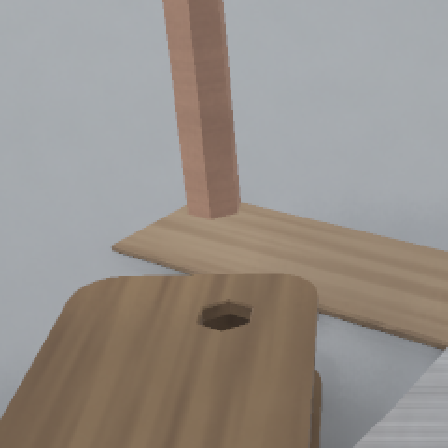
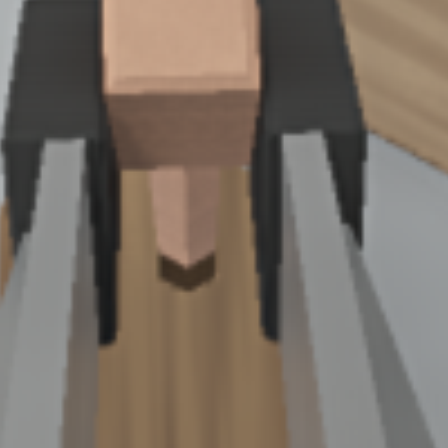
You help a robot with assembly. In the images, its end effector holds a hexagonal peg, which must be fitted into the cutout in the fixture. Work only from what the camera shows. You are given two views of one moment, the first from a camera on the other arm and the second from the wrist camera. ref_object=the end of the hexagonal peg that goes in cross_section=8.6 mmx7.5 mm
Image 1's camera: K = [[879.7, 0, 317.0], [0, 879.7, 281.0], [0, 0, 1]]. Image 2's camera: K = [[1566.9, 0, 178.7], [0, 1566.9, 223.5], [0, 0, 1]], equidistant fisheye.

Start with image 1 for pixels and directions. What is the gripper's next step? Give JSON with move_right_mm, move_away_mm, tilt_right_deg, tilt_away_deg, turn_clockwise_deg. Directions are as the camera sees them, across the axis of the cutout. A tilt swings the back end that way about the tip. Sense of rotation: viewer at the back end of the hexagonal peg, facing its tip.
{"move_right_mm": 0.0, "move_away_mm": 0.0, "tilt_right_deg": 0, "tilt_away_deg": 0, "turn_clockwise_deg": 0}
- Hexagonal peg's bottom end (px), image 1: (214, 208)
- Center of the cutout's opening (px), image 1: (225, 314)
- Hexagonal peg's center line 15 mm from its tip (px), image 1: (204, 111)
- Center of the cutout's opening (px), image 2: (187, 260)
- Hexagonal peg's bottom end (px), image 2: (186, 234)
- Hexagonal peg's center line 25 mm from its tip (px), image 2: (185, 192)
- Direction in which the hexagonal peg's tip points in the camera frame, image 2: [0.01, 0.20, 0.98]
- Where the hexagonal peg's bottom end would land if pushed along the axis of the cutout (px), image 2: (187, 260)
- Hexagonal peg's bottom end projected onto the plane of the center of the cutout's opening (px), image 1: (225, 314)
